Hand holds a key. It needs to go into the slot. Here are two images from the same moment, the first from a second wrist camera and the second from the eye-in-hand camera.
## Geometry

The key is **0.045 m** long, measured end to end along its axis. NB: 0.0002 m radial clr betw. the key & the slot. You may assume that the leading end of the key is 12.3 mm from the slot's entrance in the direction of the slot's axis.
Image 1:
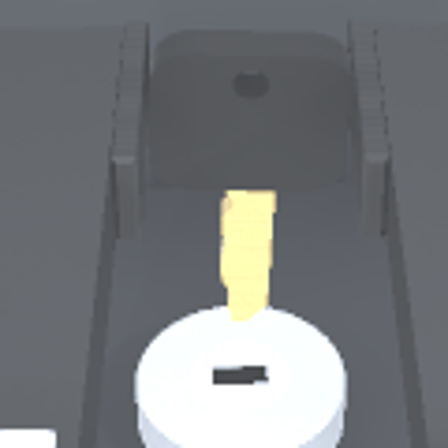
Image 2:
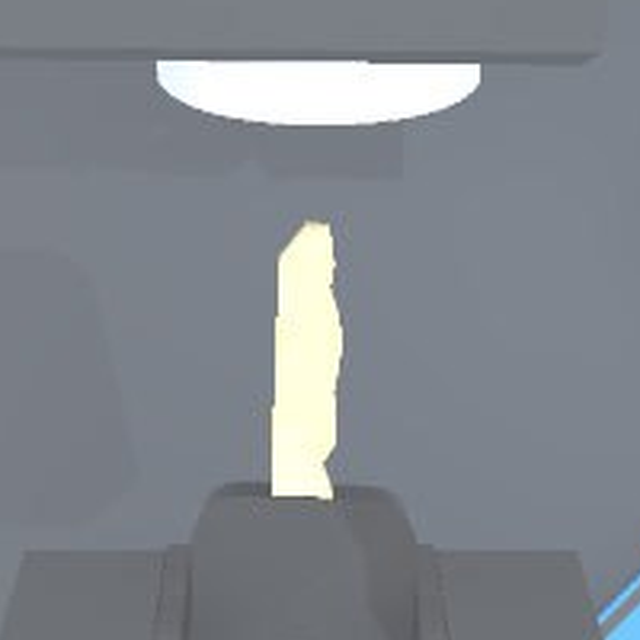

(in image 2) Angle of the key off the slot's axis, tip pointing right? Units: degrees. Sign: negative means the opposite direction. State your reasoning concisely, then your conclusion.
Tip at x=318, y=225
30 mm back along its center line: x=303, y=547
If it were straight, that would be at x=316, y=517
The difference has a component of 12.0 px left
At about 10.58 px/mm, that's 12.0 / 10.58 = 1.1 mm
Its back end leans asin(1.1 / 30) = 2° that way, so its tip points right
Final answer: 2

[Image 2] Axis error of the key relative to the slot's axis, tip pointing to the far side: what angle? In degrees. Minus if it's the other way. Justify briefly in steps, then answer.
Tip at x=318, y=225
30 mm back along its center line: x=303, y=547
If it were straight, that would be at x=316, y=517
The difference has a component of 34.1 px to the near side
At about 6.02 px/mm, that's 34.1 / 6.02 = 5.7 mm
Its back end leans asin(5.7 / 30) = 11° that way, so its tip points to the far side
Final answer: 11

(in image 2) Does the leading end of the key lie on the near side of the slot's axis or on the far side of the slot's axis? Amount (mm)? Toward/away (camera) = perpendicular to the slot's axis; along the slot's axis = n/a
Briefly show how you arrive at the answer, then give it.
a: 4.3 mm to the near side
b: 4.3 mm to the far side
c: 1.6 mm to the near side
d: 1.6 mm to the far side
Image 2: tip at x=318, y=225, slot at x=318, y=77
Image 1: tip at x=239, y=311, slot at x=240, y=375
Let g be the gap along the axis, d the offset away from image 2's camera, and s the offset to the right in image 2
s ≈ 0.0 mm
In image 2 it looks 12.3 mm out along the axis: 0.96 g - 0.27 d = 12.3
In image 1 it looks 7.5 mm out along the axis: 0.7 g + 0.71 d = 7.5
Solving: g = 12.4 mm, d = -1.6 mm
Final answer: c

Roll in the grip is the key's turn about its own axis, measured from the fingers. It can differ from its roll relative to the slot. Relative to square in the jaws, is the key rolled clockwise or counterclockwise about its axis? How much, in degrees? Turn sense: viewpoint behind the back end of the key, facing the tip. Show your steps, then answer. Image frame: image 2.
Across its tip, its midline runs from x=306, y=225 to x=329, y=226
Square in the fingers, that would run from x=306, y=225 to x=329, y=226
So it's rolled about 0°
Final answer: 0°

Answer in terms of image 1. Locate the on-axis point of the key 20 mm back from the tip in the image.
x=244, y=204

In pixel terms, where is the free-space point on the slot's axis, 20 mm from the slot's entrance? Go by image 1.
x=238, y=254

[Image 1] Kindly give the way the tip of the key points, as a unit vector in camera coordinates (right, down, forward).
[-0.03, 0.70, 0.71]

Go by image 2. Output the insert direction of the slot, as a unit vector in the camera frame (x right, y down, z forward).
[0.00, -0.87, -0.49]

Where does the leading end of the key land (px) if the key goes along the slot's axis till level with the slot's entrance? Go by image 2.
x=318, y=82

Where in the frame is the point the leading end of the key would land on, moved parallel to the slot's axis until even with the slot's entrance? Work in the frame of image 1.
x=240, y=384
